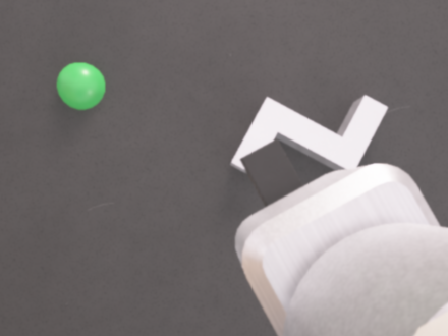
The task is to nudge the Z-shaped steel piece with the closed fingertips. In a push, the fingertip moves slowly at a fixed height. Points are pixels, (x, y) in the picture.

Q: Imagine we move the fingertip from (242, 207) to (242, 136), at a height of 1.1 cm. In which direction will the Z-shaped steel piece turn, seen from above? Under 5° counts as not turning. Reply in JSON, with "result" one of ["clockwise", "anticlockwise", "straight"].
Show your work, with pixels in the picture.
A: In the picture, it goes mostly up.
The center of mass is at (306, 136).
The push's line passes left of the center of mass.
Pushing up, left of the center of mass, turns it clockwise.
Answer: {"result": "clockwise"}
